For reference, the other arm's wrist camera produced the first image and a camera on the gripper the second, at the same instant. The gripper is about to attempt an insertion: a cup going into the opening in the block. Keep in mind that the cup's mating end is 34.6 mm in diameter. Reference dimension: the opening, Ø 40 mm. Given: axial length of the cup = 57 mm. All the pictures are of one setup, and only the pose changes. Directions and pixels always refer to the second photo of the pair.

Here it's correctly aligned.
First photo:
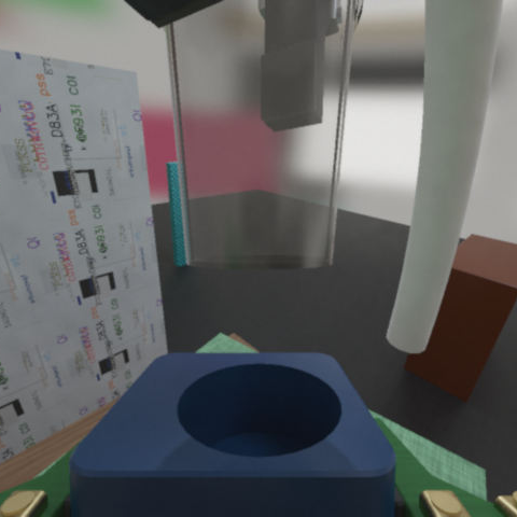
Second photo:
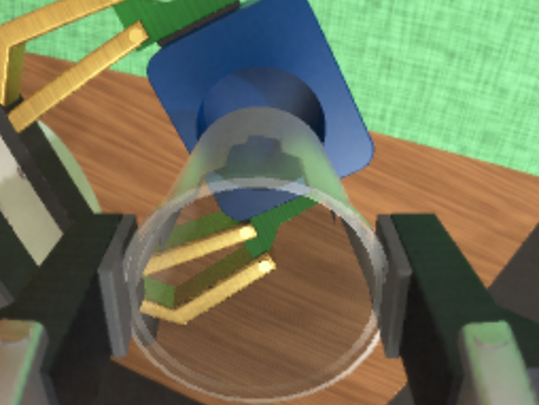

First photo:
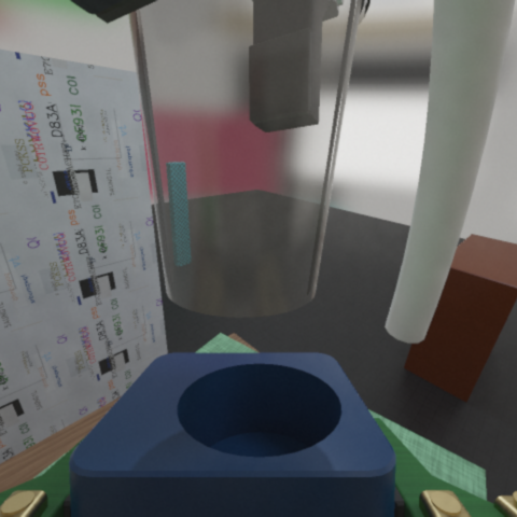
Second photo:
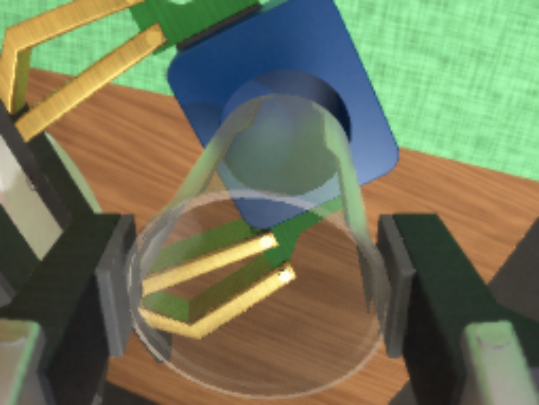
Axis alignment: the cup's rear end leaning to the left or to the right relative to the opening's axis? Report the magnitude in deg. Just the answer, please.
10 degrees left
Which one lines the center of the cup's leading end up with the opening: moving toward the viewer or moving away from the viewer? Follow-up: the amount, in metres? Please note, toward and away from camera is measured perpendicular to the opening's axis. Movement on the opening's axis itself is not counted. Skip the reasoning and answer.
0.0037 m away
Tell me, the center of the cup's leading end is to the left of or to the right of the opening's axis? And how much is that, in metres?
0.0025 m left
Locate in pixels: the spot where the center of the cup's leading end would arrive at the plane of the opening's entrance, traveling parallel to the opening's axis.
[274, 126]
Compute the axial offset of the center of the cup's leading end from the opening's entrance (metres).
0.0286

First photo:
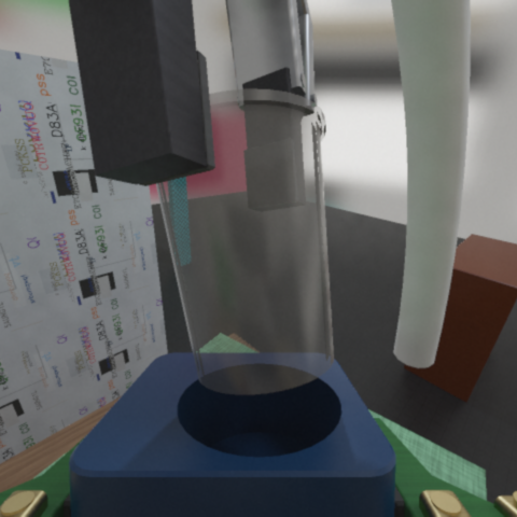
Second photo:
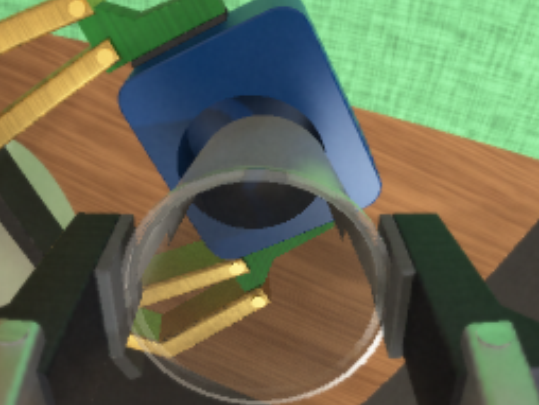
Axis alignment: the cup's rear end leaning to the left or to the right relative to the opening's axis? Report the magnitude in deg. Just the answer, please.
1 degree left
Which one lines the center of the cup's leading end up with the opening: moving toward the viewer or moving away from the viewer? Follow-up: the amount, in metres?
0.0002 m toward
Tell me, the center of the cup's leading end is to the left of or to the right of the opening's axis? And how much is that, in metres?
0.0031 m right
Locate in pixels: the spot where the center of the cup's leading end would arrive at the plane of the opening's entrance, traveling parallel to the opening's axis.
[263, 166]
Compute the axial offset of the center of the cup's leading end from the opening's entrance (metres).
0.0081

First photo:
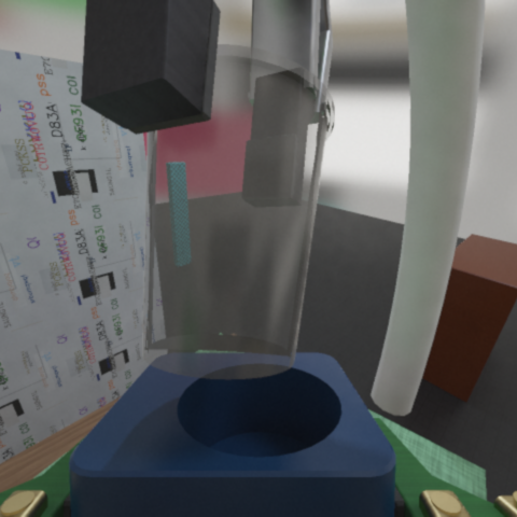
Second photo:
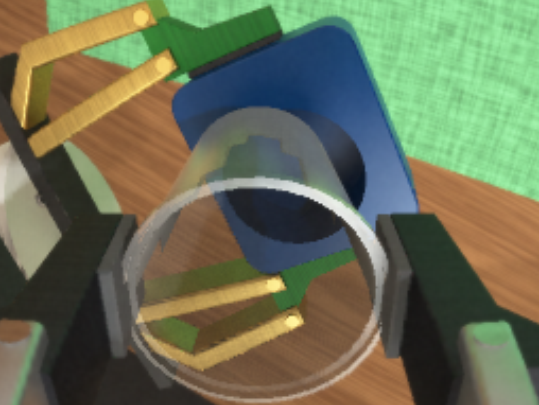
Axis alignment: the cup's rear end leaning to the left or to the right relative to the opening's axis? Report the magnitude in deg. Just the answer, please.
8 degrees right
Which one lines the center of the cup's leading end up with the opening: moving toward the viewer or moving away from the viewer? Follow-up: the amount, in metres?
0.0041 m away
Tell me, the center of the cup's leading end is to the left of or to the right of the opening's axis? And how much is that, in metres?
0.0090 m left
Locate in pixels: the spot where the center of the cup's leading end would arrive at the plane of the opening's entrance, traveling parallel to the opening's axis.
[267, 155]
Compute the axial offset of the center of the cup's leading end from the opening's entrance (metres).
0.0130

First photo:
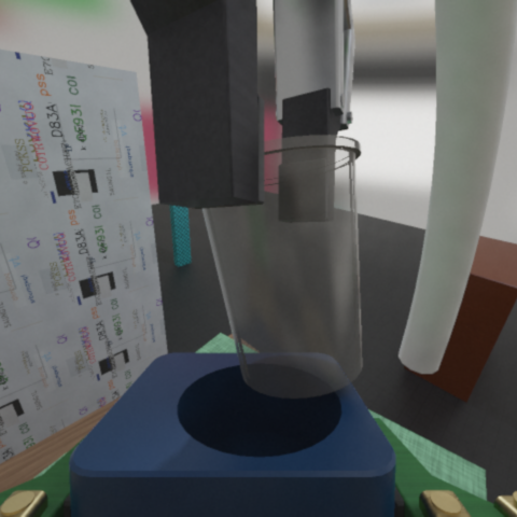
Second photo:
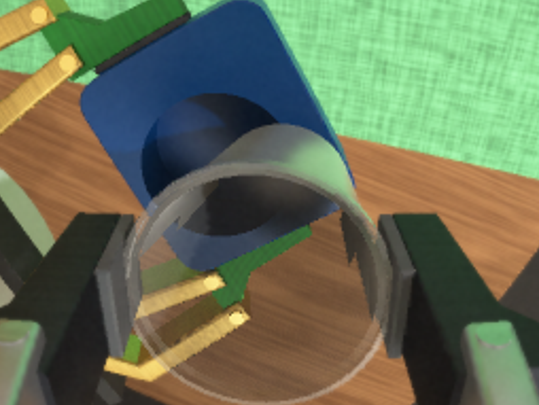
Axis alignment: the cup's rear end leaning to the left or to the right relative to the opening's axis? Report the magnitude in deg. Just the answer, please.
6 degrees left
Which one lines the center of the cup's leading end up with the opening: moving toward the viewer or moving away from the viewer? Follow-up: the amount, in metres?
0.0035 m toward
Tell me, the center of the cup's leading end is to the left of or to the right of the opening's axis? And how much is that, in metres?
0.0169 m right
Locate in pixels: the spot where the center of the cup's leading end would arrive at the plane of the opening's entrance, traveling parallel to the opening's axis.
[281, 185]
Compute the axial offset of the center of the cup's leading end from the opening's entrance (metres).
0.0035
